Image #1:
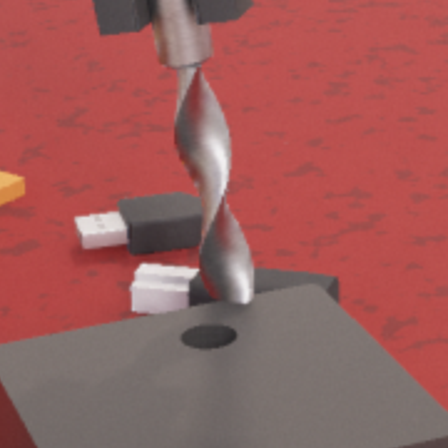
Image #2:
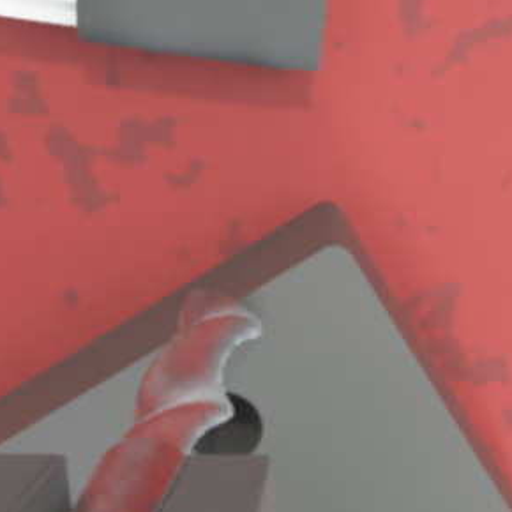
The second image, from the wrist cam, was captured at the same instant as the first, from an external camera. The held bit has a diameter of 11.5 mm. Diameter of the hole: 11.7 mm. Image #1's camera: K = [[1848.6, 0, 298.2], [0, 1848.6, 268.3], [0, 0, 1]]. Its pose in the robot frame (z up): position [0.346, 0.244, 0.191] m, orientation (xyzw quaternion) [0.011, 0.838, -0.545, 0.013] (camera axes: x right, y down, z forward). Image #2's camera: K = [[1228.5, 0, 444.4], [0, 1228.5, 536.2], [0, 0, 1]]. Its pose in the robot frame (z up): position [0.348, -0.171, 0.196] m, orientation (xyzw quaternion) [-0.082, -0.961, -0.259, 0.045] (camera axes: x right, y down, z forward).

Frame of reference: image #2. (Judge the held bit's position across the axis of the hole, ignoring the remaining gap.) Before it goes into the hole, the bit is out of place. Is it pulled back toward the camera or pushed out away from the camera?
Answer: Pulled back

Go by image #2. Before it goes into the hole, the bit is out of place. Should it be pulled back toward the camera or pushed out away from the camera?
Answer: Pushed out

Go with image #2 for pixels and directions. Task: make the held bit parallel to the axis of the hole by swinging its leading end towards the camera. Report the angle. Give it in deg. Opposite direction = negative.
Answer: -1

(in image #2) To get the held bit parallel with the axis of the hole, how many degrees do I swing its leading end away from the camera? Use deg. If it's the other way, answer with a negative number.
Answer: 1

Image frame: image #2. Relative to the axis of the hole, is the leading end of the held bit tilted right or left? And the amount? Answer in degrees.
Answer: 7 degrees right

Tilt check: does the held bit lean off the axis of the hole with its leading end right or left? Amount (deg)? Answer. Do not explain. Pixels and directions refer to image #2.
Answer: 7 degrees right

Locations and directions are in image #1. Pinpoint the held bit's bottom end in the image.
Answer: (231, 296)

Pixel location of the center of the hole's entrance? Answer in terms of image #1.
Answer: (208, 336)

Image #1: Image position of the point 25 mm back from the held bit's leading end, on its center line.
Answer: (211, 188)

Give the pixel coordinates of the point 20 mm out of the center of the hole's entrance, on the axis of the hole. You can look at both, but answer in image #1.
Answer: (203, 246)

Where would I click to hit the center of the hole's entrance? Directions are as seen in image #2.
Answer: (223, 428)

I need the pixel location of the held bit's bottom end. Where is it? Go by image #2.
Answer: (224, 313)

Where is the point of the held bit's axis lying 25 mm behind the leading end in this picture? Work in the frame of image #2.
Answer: (194, 381)

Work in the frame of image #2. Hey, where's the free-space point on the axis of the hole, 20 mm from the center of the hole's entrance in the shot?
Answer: (219, 488)

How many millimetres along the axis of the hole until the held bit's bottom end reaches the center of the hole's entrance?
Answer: 0.8 mm

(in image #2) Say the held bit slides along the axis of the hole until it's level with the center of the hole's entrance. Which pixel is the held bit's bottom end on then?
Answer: (224, 312)

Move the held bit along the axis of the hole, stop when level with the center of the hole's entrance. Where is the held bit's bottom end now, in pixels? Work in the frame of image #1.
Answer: (231, 299)

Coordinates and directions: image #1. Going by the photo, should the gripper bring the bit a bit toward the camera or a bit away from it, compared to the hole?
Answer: A bit toward the camera, 17.3 mm.

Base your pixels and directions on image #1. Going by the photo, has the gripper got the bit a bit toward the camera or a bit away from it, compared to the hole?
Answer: A bit away from the camera, 17.3 mm.
